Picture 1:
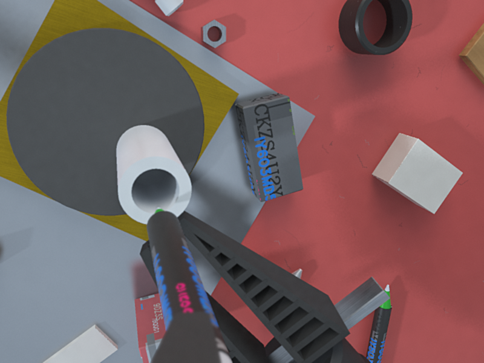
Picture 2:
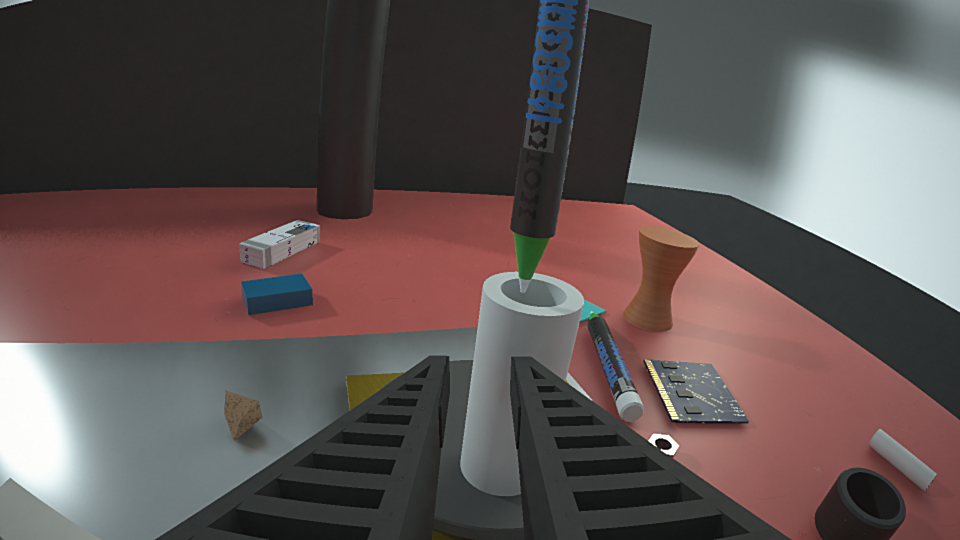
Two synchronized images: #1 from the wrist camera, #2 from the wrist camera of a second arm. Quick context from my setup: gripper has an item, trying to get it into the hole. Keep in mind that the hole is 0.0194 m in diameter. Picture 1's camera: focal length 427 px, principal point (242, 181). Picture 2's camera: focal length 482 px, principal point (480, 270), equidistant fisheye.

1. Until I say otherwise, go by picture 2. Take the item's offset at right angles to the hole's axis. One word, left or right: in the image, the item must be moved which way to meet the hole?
right

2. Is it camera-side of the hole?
Yes.
